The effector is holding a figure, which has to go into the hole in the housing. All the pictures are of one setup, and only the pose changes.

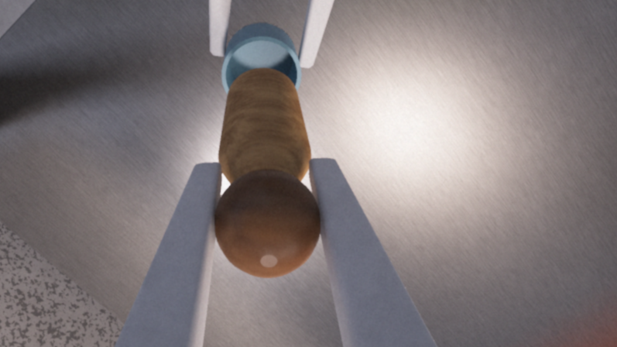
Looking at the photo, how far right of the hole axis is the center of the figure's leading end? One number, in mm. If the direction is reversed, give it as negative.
0.0

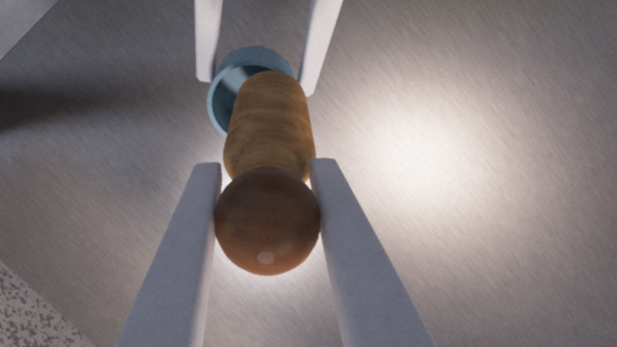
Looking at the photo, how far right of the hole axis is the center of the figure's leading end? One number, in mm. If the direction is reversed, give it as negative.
6.0
